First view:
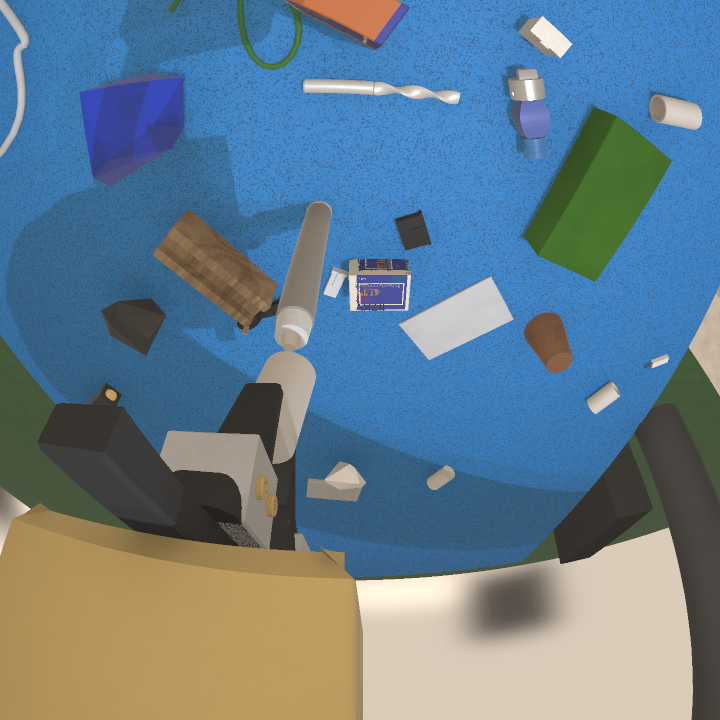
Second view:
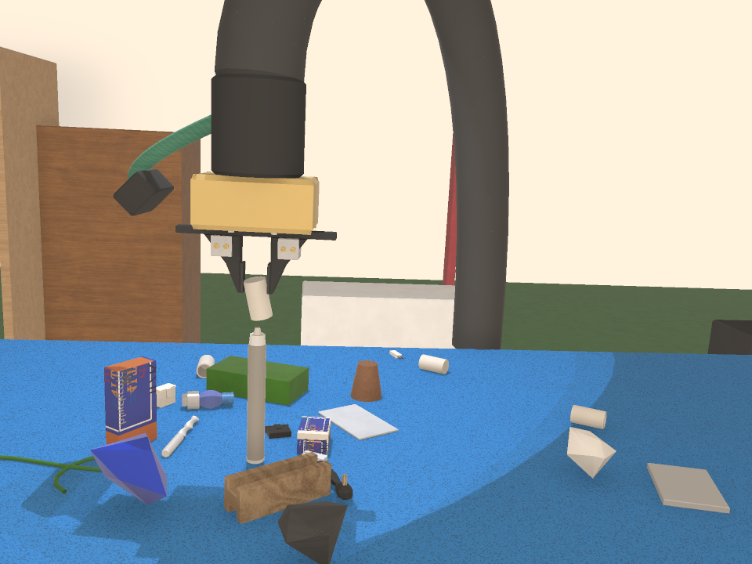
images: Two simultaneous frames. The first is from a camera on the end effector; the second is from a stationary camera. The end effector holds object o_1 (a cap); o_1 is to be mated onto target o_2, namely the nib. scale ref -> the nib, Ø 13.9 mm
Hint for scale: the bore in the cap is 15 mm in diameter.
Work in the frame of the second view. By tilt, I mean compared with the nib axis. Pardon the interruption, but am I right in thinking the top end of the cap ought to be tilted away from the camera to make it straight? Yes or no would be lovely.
Yes
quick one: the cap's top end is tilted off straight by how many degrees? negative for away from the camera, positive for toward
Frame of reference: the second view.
+2.9°
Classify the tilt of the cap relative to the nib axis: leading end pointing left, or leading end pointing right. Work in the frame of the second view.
Right
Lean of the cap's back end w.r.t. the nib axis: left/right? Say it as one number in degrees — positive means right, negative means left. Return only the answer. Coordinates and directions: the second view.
-11.8
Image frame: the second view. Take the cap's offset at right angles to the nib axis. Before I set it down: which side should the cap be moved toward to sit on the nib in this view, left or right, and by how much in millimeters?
Left, 3.4 millimeters
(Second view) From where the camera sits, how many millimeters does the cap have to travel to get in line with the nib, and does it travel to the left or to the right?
3.4 mm, to the left
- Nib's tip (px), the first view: (289, 348)
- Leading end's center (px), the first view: (290, 373)
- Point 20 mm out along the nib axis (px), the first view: (280, 391)
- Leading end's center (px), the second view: (261, 317)
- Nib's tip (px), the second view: (257, 327)
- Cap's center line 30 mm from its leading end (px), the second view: (255, 283)
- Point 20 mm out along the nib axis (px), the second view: (257, 304)
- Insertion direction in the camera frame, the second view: [-0.05, 0.98, 0.20]
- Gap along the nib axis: 9.0 mm
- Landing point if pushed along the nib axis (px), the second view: (261, 327)
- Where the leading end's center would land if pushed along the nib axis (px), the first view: (293, 354)
